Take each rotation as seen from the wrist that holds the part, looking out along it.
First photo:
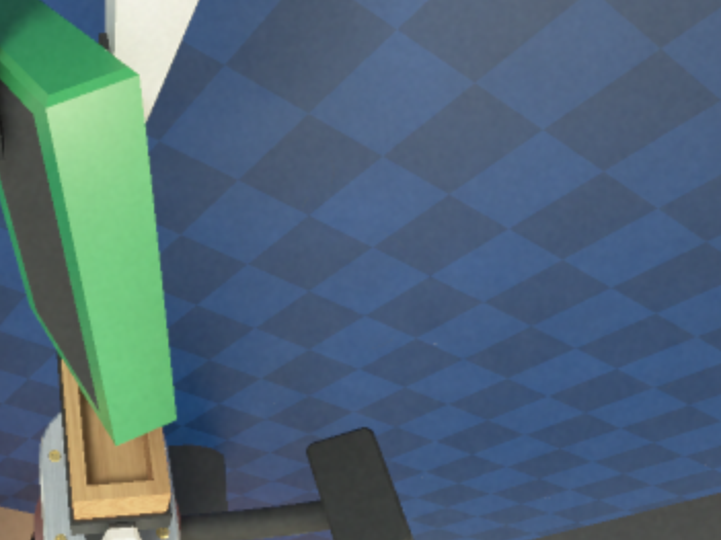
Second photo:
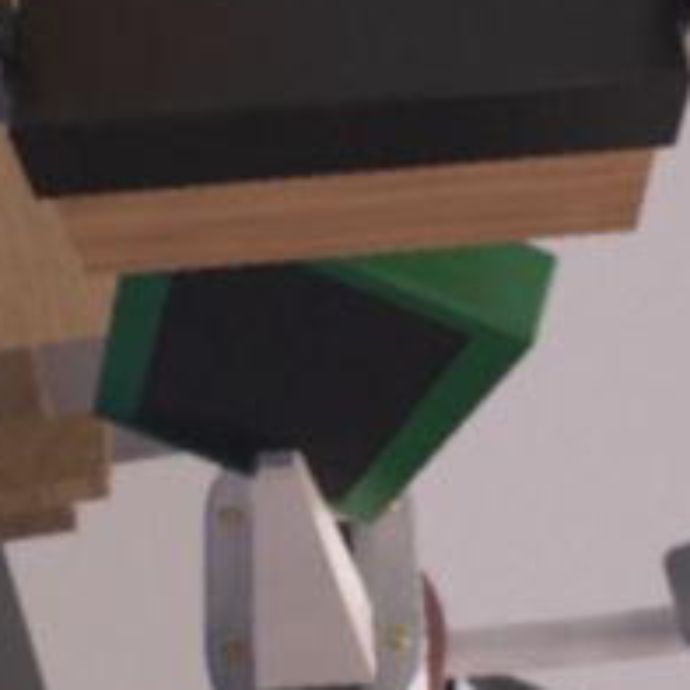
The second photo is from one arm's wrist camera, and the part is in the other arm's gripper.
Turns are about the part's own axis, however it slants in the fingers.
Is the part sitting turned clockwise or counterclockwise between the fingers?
Counterclockwise
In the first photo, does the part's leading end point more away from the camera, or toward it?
Away
